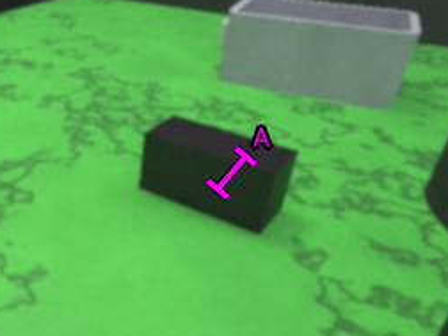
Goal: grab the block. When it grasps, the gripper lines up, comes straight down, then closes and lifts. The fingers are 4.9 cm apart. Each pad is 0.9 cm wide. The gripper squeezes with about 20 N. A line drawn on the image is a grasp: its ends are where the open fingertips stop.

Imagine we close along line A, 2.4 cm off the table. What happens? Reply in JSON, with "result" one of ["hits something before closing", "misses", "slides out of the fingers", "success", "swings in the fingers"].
{"result": "success"}
